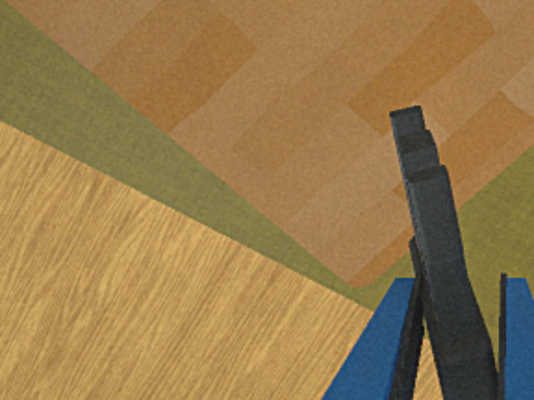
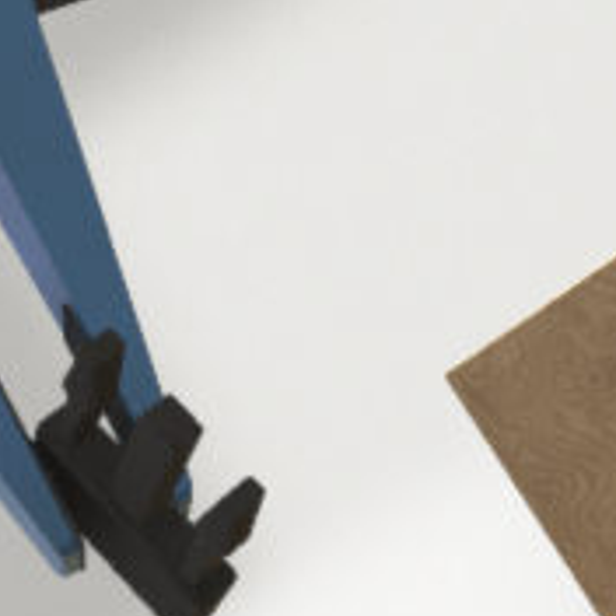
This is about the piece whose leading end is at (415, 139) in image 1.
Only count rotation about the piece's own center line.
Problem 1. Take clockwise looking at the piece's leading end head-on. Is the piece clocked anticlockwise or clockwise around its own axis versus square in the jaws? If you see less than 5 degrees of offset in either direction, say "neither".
Anticlockwise
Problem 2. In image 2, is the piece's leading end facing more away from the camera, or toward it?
Toward
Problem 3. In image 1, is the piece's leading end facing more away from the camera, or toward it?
Toward
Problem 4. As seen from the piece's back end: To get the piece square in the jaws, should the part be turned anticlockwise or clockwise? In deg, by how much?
Anticlockwise, 15 degrees
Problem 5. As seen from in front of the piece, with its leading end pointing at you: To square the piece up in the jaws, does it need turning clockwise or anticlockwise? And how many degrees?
Clockwise, 15 degrees
